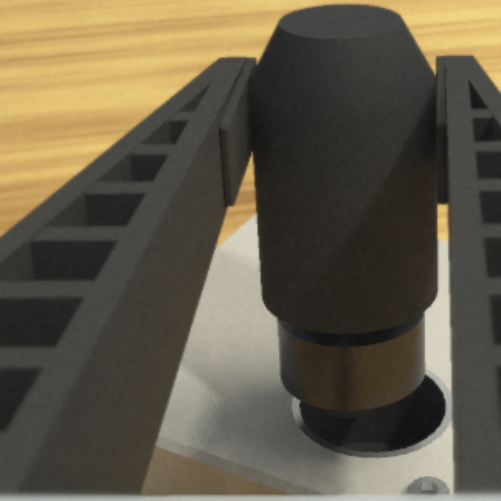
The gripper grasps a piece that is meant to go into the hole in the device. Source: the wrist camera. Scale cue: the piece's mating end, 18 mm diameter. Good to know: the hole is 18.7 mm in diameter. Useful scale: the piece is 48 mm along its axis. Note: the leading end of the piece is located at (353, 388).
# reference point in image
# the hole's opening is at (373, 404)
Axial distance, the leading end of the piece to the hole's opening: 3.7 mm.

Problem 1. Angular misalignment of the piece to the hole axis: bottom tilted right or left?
right

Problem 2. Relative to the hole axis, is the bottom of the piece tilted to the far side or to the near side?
near side

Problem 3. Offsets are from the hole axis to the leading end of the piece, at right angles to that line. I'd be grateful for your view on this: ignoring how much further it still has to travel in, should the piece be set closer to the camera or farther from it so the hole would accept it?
farther

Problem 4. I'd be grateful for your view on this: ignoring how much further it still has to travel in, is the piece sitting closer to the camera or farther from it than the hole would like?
closer

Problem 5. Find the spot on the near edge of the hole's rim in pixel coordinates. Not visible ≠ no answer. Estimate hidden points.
(372, 452)

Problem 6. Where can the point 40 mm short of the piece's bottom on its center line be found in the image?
(342, 85)

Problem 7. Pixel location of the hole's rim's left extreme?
(299, 402)

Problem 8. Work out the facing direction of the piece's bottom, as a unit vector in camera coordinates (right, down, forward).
[0.01, 0.93, 0.37]

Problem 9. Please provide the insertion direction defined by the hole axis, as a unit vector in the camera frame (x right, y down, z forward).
[-0.04, 0.89, 0.45]

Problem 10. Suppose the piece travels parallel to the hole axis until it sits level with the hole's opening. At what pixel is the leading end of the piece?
(353, 412)

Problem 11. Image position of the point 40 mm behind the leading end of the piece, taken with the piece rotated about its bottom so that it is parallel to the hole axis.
(359, 98)
